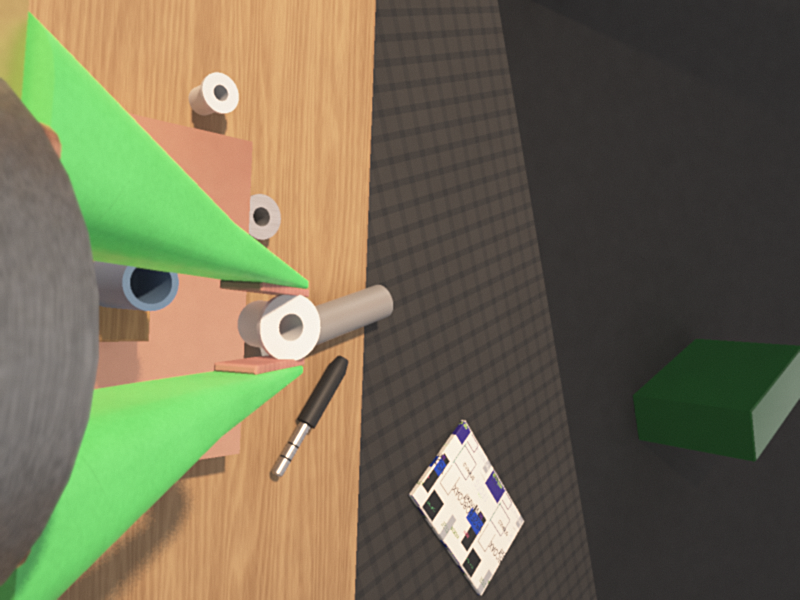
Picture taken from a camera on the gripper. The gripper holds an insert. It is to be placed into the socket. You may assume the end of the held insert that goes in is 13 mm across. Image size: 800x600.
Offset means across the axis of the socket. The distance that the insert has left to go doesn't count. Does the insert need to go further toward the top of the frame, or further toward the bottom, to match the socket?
Further toward the top
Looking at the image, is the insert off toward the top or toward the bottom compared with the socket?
It's off toward the bottom of the image.
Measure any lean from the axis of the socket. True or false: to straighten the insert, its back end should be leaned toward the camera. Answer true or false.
false
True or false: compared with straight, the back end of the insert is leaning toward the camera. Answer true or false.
true
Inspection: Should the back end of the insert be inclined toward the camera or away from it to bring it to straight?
The back end should be inclined 5° away from the camera.
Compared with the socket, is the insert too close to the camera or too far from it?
Too far
